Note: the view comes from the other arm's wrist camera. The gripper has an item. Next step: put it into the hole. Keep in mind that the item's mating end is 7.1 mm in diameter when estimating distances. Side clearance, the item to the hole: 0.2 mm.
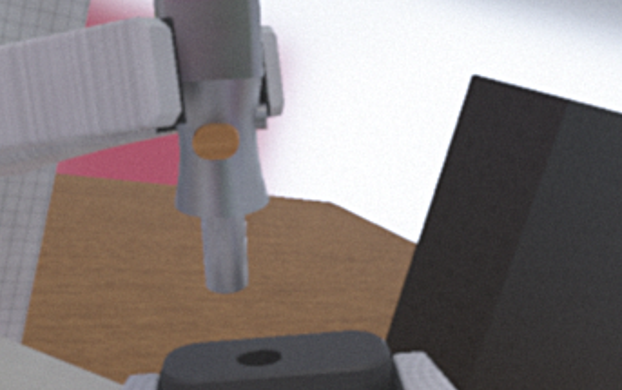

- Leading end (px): (227, 284)
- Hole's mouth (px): (259, 357)
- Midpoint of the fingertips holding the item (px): (224, 70)
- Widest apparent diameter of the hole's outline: 45 px
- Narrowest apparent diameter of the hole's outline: 17 px
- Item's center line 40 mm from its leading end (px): (211, 41)
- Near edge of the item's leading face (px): (227, 293)
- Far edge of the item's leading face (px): (226, 275)
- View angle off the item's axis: 64.5°
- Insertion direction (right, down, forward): [0.10, 0.97, 0.23]
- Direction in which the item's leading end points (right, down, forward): [0.06, 0.92, 0.38]

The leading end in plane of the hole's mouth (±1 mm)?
No
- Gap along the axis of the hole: 12 mm
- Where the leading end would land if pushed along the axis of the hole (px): (234, 354)

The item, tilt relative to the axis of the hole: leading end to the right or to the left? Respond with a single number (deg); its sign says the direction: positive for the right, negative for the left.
-2.1

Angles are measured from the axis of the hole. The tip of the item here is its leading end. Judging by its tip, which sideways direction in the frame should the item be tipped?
Right

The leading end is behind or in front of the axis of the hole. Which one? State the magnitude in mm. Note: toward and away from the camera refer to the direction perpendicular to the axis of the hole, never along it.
Behind, 3 mm

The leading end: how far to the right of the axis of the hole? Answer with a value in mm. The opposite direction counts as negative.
-4

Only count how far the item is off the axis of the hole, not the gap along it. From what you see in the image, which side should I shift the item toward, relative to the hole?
The right

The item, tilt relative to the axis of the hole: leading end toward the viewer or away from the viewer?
Away

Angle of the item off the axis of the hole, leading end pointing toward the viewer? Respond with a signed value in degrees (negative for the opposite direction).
-9.1
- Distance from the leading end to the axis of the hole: 5 mm
